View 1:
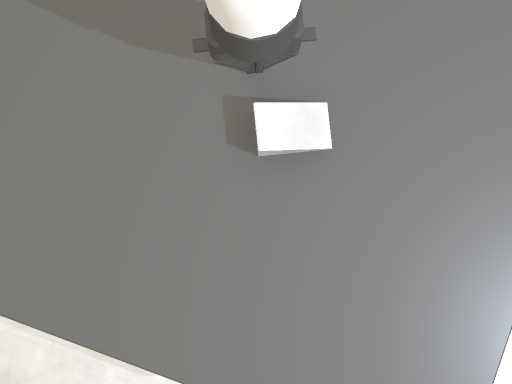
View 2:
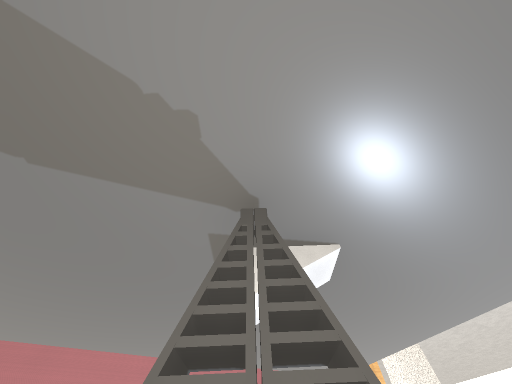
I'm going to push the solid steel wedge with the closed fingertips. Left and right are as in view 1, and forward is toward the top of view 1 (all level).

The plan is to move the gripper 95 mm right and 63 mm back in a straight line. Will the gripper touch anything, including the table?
Yes.
